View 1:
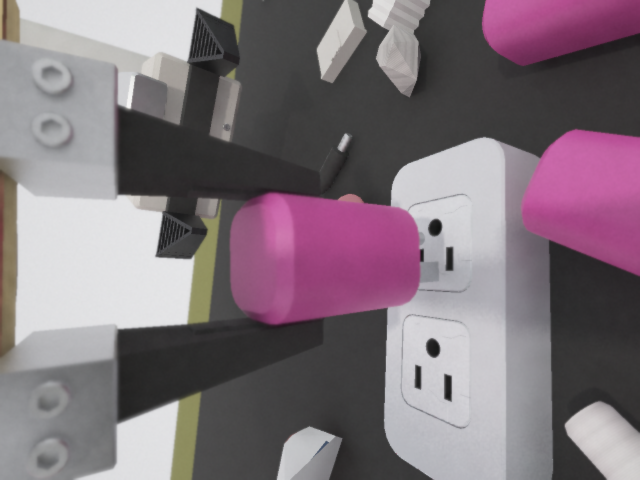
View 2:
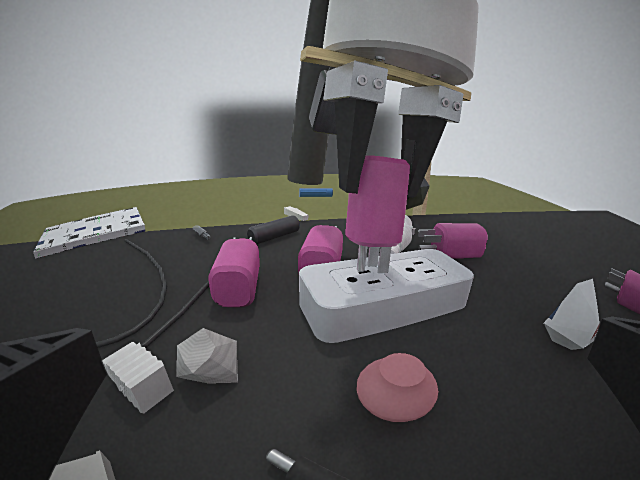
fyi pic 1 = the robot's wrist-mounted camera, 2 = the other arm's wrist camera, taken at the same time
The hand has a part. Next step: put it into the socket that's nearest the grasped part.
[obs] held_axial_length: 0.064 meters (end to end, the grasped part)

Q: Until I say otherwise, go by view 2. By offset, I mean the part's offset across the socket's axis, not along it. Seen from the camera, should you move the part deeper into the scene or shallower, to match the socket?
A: Shallower

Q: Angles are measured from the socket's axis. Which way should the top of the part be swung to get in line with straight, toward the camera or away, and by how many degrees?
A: Toward the camera, 9.9°

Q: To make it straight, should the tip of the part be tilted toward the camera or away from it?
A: The tip should be tilted 9.9° away from the camera.

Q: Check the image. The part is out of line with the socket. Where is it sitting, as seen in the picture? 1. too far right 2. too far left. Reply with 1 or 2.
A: 1
